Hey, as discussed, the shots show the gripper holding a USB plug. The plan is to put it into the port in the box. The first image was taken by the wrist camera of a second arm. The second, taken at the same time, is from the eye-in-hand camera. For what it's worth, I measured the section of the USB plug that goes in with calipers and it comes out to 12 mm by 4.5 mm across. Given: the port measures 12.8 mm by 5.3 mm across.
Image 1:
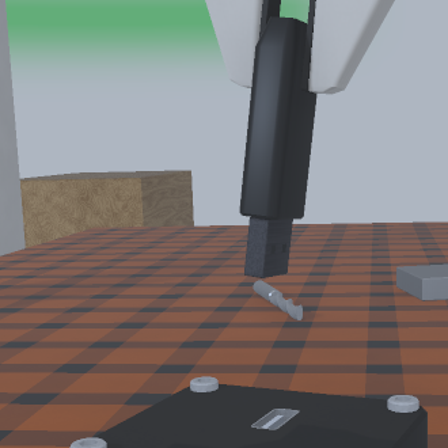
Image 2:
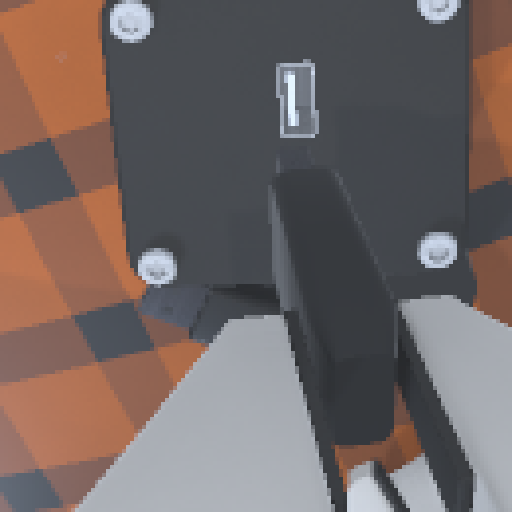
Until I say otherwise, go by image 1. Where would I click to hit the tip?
(266, 274)
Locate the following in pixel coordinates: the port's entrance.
(275, 418)
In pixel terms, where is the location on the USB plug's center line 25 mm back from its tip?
(278, 153)
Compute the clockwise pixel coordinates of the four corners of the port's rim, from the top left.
(251, 426), (276, 408), (298, 411), (275, 429)
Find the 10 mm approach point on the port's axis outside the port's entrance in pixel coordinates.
(274, 373)
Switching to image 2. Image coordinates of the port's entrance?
(297, 100)
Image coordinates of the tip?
(292, 187)
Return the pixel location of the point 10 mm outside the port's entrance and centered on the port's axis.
(299, 126)
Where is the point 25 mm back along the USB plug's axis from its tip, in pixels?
(321, 273)
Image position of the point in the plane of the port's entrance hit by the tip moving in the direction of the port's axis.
(288, 98)
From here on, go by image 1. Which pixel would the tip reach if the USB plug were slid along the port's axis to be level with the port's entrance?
(270, 417)
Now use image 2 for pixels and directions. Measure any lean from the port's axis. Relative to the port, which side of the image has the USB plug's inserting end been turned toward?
Left
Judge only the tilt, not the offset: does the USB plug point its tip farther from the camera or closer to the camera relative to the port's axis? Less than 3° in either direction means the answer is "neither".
Farther
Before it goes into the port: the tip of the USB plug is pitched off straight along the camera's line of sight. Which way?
Away from the lens
